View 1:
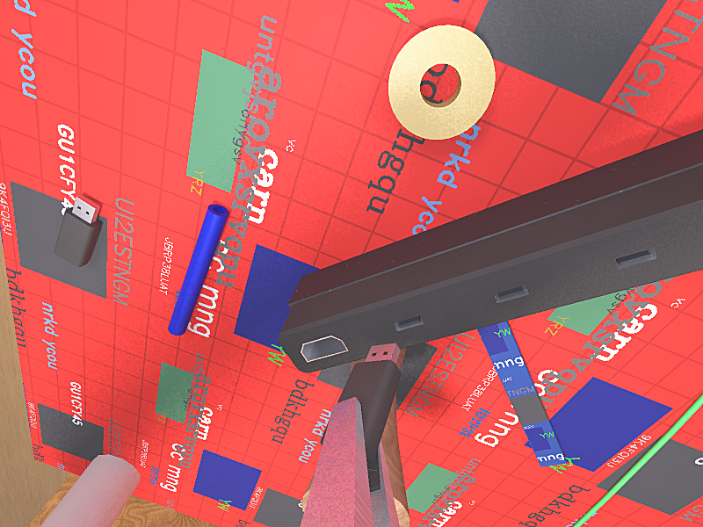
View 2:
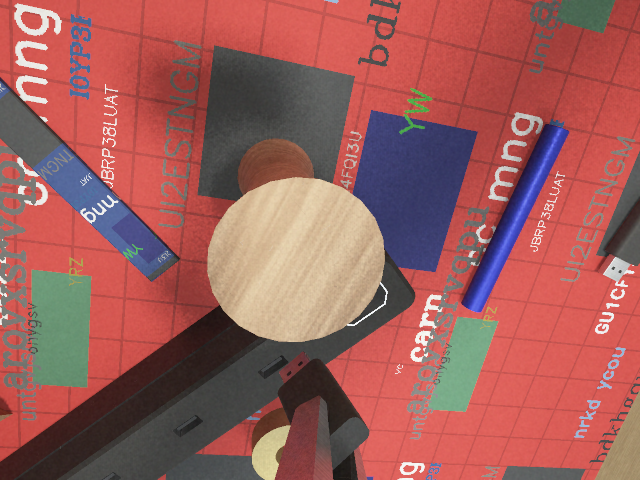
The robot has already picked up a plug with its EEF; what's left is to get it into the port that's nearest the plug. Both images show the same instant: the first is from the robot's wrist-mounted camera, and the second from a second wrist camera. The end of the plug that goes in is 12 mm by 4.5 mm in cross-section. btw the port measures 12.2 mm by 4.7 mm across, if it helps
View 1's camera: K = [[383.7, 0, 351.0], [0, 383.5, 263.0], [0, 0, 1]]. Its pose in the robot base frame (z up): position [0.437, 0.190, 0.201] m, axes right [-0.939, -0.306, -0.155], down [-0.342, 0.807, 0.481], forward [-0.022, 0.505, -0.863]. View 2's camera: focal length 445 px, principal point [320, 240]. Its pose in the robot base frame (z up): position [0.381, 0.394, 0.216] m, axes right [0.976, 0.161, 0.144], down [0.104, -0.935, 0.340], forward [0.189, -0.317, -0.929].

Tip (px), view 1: [385, 348]
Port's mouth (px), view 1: [408, 323]
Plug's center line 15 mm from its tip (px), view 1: [375, 375]
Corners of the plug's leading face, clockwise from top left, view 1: [371, 345], [396, 342], [400, 350], [375, 353]
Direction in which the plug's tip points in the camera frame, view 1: [0.34, -0.53, 0.78]
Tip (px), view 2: [294, 365]
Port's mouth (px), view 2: [273, 367]
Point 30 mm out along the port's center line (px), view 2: [277, 421]
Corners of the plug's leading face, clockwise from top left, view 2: [278, 372], [303, 350], [310, 358], [285, 379]
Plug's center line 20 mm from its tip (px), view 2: [310, 393]
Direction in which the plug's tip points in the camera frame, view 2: [-0.31, -0.22, 0.92]
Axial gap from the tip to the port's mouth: 10 mm
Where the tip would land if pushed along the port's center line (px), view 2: [292, 349]
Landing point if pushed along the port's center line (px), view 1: [387, 332]

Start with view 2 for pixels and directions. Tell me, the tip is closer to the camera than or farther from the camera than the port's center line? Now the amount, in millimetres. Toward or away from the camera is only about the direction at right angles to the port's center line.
7 mm closer

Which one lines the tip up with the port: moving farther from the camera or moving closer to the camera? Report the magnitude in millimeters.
7 mm farther

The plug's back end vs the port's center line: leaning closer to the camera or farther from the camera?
Closer

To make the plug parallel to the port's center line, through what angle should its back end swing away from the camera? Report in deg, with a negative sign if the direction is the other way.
+6

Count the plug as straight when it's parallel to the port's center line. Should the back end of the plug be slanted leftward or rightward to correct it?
It should be slanted leftward.

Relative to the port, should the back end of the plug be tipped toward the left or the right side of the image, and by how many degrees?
Toward the left side, 11 degrees

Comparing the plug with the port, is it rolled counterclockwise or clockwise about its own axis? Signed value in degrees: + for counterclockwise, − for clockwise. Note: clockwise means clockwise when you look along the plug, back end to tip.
0

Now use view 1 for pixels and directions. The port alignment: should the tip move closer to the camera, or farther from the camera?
Closer
